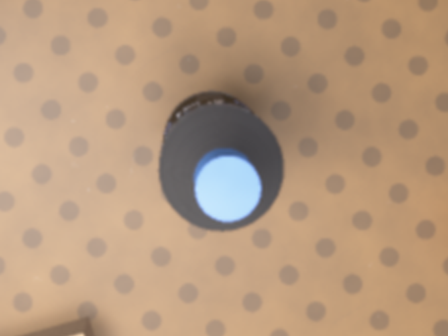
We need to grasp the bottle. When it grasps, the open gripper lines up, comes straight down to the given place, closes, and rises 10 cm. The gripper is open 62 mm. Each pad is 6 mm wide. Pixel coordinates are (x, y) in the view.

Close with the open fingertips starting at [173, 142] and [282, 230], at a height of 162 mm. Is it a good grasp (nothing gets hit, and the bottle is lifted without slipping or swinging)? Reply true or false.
true
